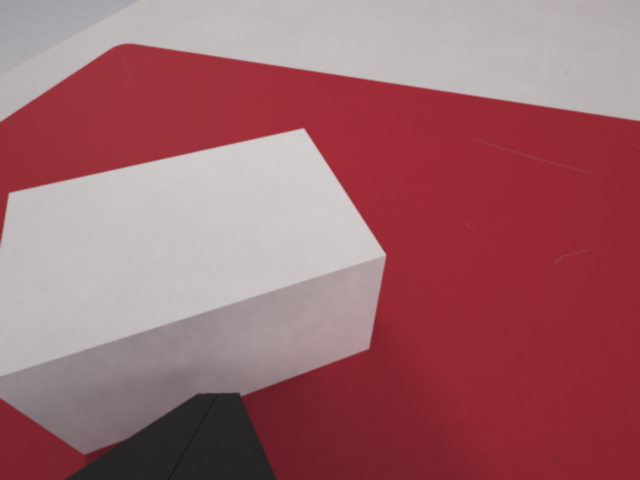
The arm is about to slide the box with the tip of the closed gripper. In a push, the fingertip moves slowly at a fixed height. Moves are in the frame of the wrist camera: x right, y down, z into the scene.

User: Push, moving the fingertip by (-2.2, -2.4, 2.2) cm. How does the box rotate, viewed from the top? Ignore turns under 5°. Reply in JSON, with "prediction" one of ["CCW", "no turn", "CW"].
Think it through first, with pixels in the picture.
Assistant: The push goes from (221, 419) to (161, 302).
In the picture, it goes mostly up.
The center of mass is at (203, 277). Projected to the push's height, it's at (192, 245).
The push's line passes left of the center of mass.
Pushing up, left of the center of mass, turns it clockwise.
Answer: {"prediction": "CW"}

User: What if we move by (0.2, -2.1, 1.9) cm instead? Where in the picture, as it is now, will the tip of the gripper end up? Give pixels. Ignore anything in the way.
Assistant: (245, 313)
